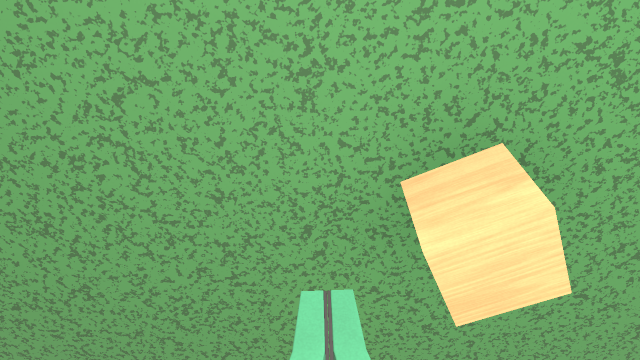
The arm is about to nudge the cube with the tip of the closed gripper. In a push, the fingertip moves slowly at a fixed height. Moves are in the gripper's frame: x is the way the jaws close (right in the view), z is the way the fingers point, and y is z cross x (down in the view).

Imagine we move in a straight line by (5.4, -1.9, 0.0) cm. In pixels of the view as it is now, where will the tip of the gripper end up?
(501, 251)

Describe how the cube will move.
It slides, and turns clockwise by about 30° (seen from above).
